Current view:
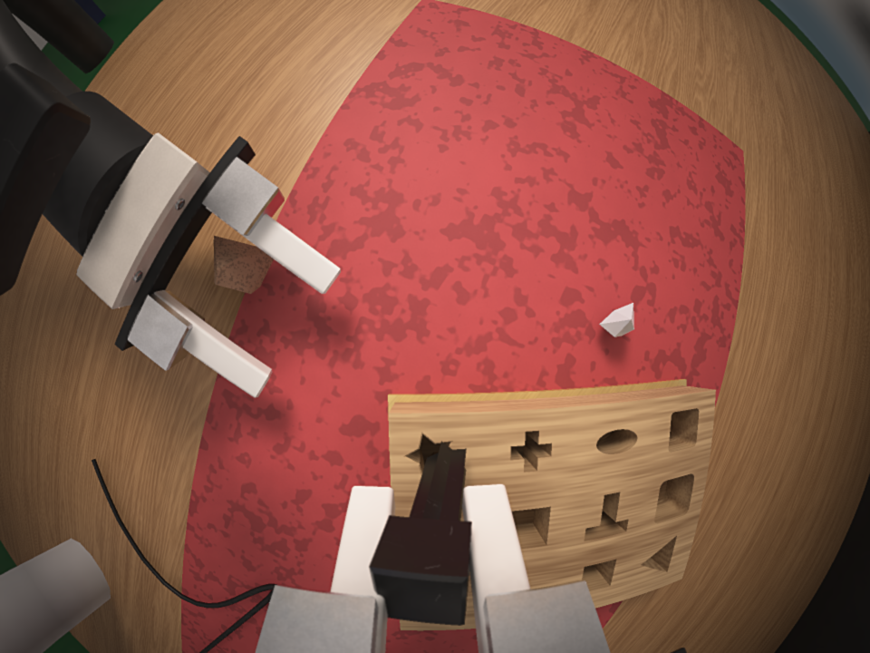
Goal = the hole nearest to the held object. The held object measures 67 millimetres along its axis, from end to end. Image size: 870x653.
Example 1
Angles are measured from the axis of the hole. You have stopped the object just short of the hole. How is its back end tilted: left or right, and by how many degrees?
Left, 10.5°
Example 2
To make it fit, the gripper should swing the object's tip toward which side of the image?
Left
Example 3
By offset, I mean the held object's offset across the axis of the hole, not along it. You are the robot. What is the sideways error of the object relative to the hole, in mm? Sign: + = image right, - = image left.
+6.8 mm
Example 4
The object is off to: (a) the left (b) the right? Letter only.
b
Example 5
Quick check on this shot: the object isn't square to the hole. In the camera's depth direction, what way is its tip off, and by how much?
Toward the camera, 13.2°
